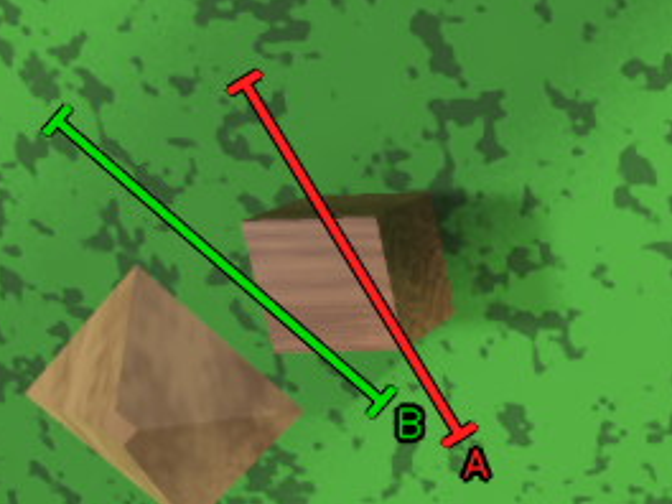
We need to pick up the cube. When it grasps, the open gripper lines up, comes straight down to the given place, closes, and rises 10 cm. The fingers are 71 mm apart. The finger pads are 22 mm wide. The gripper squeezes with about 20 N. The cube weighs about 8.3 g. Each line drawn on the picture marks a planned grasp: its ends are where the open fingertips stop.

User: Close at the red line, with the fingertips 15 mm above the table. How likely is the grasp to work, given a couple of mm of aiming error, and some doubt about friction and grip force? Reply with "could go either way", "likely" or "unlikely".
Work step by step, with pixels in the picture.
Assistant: Open fingertips: [244, 82] and [459, 435]
Way in: clear.
The fingers overlap it by 9 mm from their tips.
Width at the pads: 30 mm
Once gripped, the pads press on it head-on.
Weight: about 8.3 g
Center of mass: [354, 270], 2 mm horizontally from the middle of where it's gripped
The pads can hold that.
Answer: likely
